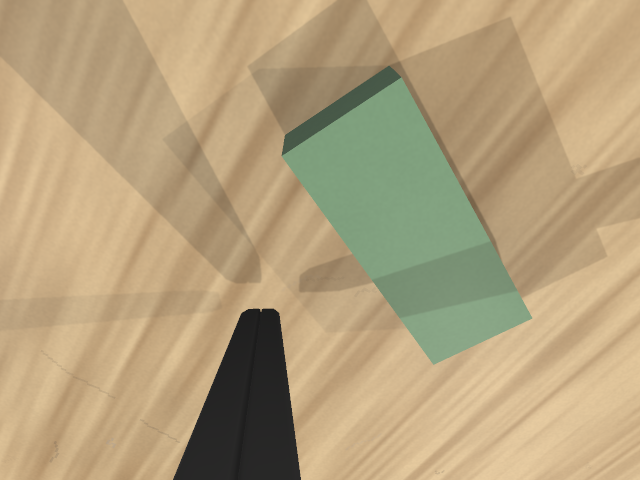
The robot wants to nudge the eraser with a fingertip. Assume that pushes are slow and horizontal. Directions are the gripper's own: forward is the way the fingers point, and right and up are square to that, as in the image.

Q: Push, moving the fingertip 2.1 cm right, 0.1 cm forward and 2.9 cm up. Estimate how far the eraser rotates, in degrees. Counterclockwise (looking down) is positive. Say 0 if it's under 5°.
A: -28
